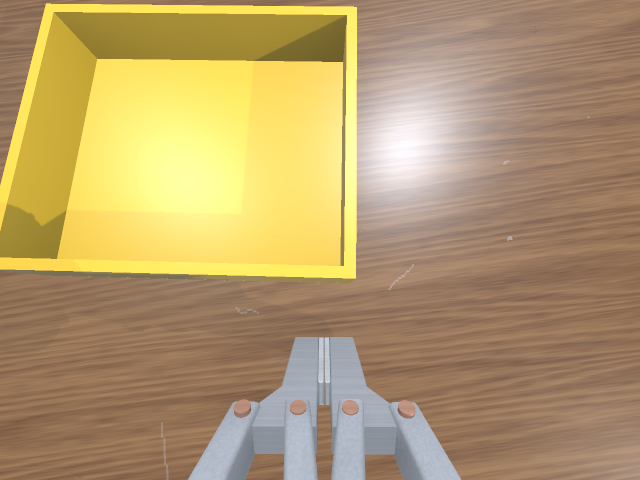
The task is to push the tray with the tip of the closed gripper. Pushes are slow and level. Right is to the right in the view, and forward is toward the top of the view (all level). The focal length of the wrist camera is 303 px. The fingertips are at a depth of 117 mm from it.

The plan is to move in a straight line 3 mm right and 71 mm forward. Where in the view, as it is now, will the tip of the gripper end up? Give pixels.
(329, 175)

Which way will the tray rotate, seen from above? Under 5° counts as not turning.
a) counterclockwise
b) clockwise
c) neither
a

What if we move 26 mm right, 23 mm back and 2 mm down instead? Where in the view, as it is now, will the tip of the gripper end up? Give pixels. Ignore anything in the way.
(393, 412)

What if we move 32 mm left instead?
(242, 347)
